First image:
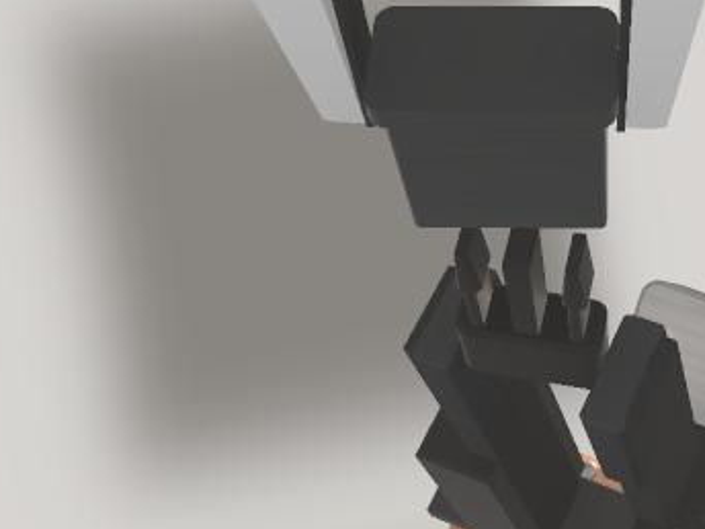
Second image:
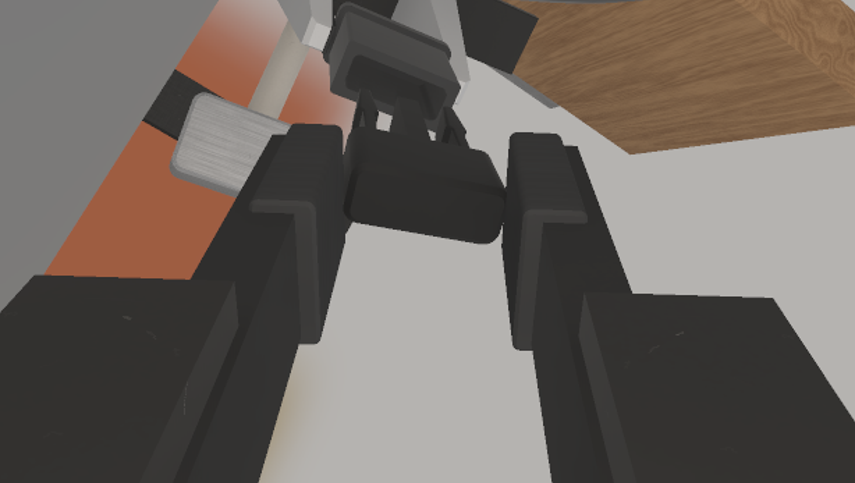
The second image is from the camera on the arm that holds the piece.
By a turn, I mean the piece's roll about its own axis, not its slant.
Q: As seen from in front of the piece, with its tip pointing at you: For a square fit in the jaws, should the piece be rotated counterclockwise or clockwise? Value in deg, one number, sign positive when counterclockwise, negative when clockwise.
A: -12.9

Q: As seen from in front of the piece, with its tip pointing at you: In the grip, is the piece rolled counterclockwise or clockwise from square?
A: Counterclockwise

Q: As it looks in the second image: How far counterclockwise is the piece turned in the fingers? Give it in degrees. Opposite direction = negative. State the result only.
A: -12.9

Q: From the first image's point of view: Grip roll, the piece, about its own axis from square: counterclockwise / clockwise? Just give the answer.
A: Counterclockwise
